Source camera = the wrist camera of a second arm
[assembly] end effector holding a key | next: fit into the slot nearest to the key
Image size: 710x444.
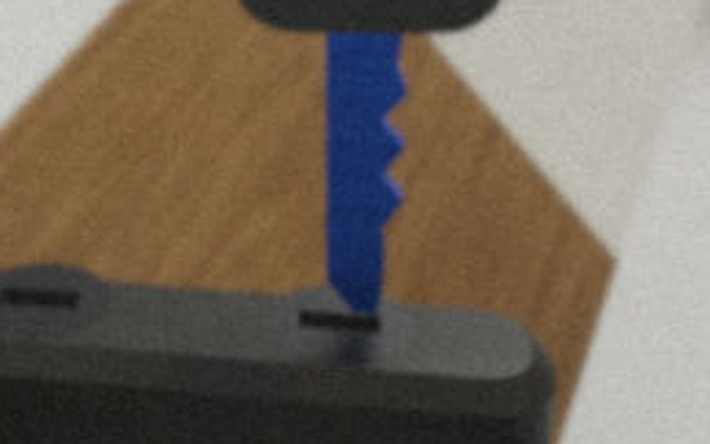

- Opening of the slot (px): (339, 321)
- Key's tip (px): (365, 306)
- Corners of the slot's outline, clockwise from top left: (299, 310), (380, 316), (380, 333), (297, 327)
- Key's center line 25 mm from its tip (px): (367, 23)
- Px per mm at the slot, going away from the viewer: 6.2
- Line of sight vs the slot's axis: 59°
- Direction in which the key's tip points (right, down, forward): [0.01, 0.98, 0.19]
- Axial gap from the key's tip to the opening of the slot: 1.7 mm
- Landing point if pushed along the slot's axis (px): (364, 324)
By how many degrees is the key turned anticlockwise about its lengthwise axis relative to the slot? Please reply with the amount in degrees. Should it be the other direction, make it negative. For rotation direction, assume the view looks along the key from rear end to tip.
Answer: 2
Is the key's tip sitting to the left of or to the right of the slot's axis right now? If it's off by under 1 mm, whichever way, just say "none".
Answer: Right
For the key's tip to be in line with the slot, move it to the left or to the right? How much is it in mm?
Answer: Left, 2.1 mm
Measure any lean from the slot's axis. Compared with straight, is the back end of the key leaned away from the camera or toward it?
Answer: Away from the camera
